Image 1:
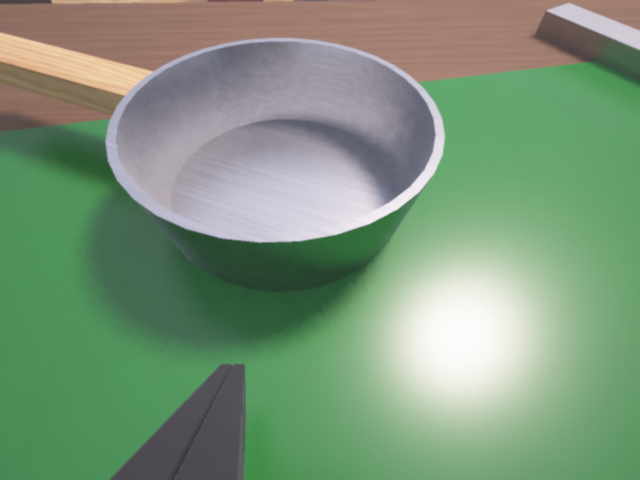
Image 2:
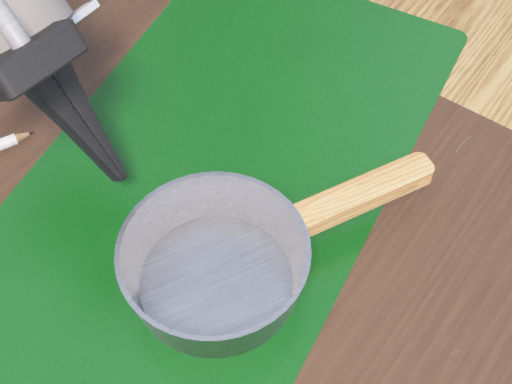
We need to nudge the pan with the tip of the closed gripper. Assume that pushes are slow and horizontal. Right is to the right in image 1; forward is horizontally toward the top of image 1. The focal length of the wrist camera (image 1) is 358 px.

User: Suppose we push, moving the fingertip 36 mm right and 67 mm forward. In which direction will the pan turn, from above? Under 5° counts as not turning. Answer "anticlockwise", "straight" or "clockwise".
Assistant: anticlockwise

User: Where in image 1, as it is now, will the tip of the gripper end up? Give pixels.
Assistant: (350, 213)

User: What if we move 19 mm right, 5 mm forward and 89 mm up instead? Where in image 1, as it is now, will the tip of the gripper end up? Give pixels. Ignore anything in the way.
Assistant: (291, 83)

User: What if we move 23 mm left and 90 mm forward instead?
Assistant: (209, 170)

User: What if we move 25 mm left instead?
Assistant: (145, 390)

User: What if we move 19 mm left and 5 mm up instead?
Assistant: (160, 385)
